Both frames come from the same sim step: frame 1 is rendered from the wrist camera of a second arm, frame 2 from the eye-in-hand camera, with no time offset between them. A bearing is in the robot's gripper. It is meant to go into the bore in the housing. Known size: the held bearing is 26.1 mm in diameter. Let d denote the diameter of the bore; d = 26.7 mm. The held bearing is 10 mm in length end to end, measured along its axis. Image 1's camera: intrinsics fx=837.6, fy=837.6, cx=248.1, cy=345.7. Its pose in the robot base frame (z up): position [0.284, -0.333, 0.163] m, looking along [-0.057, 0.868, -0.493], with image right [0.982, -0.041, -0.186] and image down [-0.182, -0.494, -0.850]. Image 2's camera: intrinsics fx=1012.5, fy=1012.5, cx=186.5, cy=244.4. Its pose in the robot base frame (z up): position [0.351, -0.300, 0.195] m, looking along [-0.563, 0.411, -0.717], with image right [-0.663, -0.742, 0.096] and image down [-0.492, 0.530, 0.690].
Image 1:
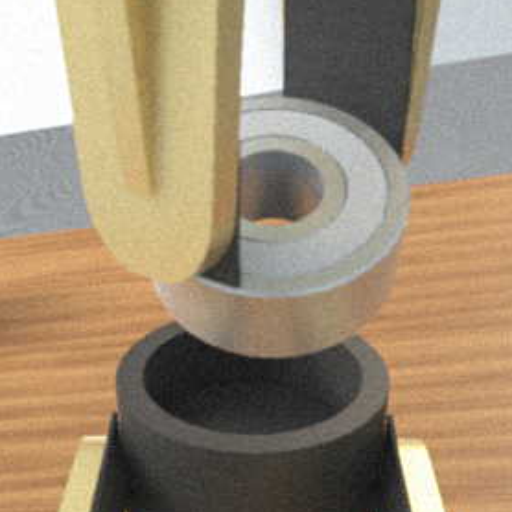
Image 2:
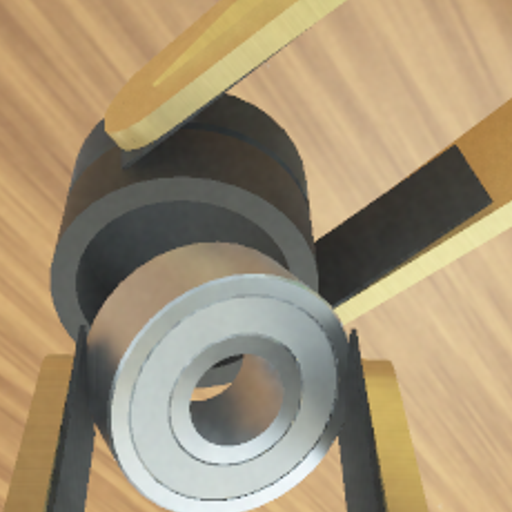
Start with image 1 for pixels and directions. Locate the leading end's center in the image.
(273, 254)
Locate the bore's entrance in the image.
(252, 370)
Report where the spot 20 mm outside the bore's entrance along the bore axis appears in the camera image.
(253, 214)
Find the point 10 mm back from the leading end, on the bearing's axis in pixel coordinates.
(273, 187)
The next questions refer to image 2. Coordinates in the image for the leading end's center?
(201, 358)
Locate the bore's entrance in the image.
(183, 291)
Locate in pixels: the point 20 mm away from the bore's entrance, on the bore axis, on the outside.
(177, 407)
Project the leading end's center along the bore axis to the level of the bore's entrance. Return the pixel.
(204, 260)
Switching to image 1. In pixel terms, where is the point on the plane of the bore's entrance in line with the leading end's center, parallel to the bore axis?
(270, 392)
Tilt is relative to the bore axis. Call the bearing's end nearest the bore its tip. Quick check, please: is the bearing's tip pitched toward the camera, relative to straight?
No
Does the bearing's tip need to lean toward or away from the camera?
It needs to lean toward the camera.
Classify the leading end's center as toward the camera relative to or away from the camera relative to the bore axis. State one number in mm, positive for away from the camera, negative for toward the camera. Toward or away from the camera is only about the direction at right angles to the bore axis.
-5
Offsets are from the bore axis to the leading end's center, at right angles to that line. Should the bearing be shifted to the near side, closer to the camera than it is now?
No
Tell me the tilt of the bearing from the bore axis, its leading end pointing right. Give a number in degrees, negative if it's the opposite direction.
1
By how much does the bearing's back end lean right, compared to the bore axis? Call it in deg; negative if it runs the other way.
-1
